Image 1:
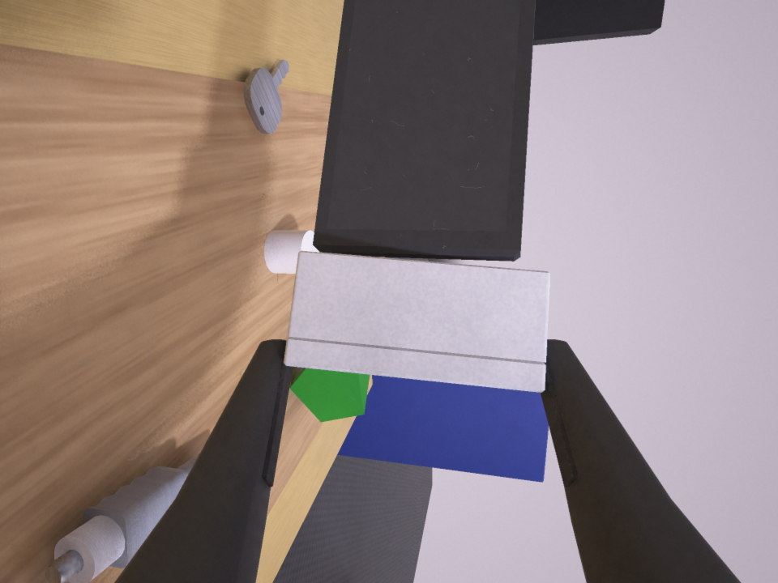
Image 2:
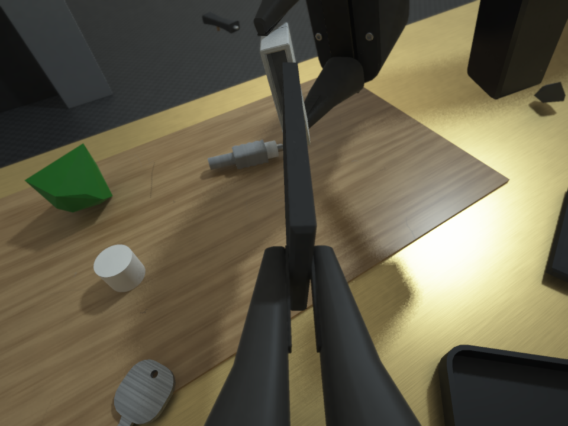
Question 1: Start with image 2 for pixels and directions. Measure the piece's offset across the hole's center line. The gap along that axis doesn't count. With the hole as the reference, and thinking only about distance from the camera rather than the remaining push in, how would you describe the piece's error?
Further from the camera than the target
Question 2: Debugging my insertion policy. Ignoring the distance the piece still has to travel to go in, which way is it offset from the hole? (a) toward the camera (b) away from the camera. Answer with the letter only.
b
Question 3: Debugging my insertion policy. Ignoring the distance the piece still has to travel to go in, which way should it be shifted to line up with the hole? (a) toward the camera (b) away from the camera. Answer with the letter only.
a
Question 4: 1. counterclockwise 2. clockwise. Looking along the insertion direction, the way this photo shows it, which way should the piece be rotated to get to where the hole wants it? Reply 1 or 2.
1
